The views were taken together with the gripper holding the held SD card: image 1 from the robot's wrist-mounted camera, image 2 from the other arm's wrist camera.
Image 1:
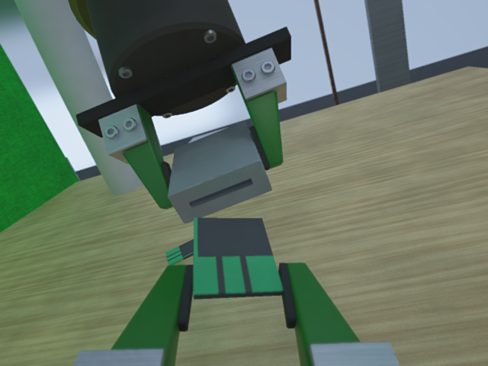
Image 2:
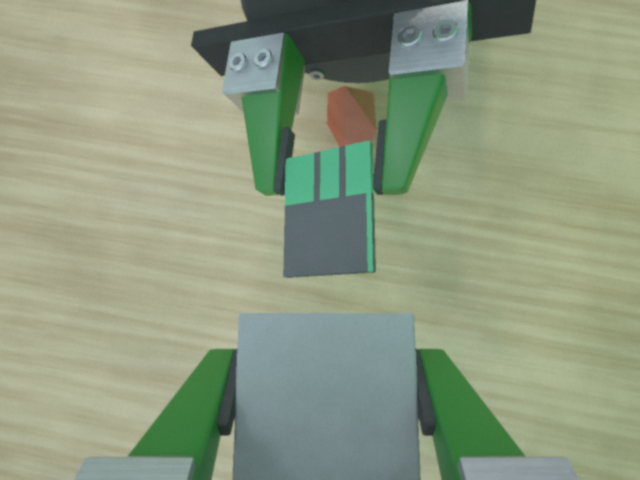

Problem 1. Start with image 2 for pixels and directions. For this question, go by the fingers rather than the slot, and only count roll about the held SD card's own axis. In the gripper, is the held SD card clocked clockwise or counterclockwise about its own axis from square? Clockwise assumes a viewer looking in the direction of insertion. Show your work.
Across its leading end, its midline runs from [285, 277] to [374, 272]
Square in the fingers, that would run from [282, 277] to [376, 272]
So it's rolled about 6° clockwise
Answer: clockwise
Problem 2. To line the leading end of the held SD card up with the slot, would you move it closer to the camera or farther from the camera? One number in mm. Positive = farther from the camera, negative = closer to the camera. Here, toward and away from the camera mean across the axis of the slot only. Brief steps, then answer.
Image 2: leading end at [327, 275], slot at [326, 313]
Image 1: leading end at [228, 219], slot at [221, 193]
Let g be the gap along the axis, d the offset away from image 2's camera, and s the offset to the right in image 2
s ≈ 0.2 mm
In image 2 it looks 9.1 mm out along the axis: 1.0 g - 0.01 d = 9.1
In image 1 it looks 9.6 mm out along the axis: 0.54 g + 0.81 d + 0.24 s = 9.6
Solving: g = 9.2 mm, d = 5.7 mm
Answer: -5.7
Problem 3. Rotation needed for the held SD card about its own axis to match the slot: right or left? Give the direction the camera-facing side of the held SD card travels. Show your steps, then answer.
Across its leading end, its midline runs from [285, 277] to [374, 272]
Matched to the slot, that would run from [277, 275] to [377, 275]
So it's rolled about 27° left
Answer: right
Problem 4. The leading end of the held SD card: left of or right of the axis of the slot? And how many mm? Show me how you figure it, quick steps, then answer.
Leading end at [327, 275], slot at [326, 313]
Gap along the axis ≈ 9.1 mm
Pushed straight in, it lands at [327, 313]
Its miss has a component of 0.9 px right
Scale that way ≈ 4.35 px/mm
Offset = 0.9 / 4.35 = 0.2 mm
Answer: 0.2 mm right
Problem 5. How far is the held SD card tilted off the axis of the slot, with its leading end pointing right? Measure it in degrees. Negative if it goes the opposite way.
0
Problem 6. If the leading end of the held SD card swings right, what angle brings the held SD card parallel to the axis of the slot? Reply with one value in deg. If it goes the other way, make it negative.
0
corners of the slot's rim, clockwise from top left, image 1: [188, 202], [250, 178], [253, 184], [191, 208]
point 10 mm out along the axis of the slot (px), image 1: [222, 209]
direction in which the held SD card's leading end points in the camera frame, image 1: [-0.15, -0.53, 0.84]
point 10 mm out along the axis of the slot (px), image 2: [326, 268]
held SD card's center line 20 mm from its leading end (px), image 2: [327, 195]
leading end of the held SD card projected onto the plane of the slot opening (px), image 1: [226, 205]
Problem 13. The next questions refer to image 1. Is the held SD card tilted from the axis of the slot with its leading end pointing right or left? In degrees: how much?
0°
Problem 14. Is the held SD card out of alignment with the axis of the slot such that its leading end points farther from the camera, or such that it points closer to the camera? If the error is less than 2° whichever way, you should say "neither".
neither
